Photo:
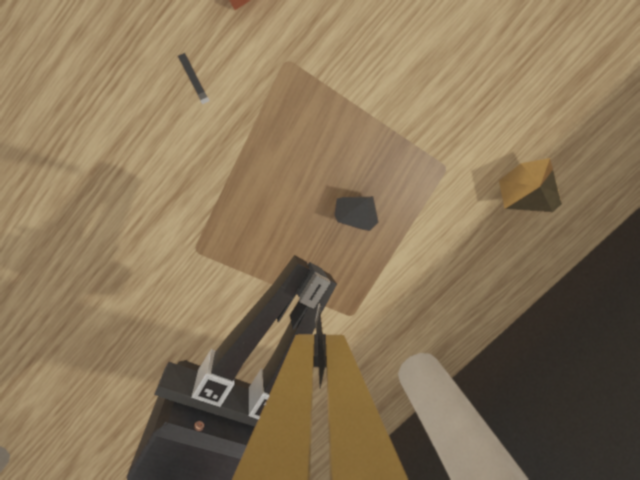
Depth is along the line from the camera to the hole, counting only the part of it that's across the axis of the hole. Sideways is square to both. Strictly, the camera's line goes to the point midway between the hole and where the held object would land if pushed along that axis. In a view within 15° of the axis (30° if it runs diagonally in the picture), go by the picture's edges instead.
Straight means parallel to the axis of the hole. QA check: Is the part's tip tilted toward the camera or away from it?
The tip is tilted 9° away from the camera.

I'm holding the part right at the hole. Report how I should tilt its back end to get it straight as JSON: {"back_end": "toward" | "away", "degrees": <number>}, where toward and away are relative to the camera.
{"back_end": "away", "degrees": 9}

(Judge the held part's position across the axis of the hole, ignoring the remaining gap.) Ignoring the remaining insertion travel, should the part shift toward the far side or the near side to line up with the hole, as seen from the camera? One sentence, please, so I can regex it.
It should shift toward the near side.

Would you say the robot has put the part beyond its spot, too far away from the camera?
Yes

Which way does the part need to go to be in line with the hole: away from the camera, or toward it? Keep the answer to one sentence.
It needs to go toward the camera.

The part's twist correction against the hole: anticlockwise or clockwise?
The twist correction is clockwise.

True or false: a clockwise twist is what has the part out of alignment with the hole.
False

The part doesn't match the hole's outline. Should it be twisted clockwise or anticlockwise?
clockwise

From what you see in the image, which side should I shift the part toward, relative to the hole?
The right

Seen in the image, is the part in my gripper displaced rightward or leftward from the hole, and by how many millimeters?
Leftward, 2.8 mm

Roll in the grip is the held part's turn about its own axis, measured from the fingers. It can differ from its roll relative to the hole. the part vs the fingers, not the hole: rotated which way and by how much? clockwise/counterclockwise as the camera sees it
clockwise, 11°

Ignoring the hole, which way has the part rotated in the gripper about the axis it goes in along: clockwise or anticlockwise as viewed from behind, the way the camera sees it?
clockwise

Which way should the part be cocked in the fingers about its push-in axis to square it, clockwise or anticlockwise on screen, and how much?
anticlockwise, 11°

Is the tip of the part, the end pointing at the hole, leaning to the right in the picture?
Yes
